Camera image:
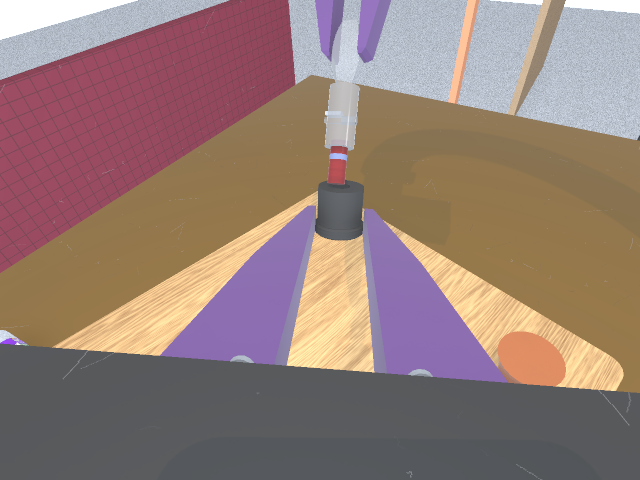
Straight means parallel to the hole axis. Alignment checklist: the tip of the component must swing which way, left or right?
right
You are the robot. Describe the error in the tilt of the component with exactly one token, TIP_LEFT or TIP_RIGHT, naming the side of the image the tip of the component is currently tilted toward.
TIP_LEFT
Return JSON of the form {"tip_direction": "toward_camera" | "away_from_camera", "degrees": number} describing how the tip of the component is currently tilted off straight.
{"tip_direction": "toward_camera", "degrees": 22}
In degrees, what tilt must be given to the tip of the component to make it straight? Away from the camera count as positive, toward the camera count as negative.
+22°
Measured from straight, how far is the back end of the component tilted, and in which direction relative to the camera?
22°, away from the camera
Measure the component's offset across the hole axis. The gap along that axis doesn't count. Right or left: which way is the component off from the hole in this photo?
It's off to the left.
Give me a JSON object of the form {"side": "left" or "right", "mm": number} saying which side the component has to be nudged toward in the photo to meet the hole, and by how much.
{"side": "right", "mm": 2.6}
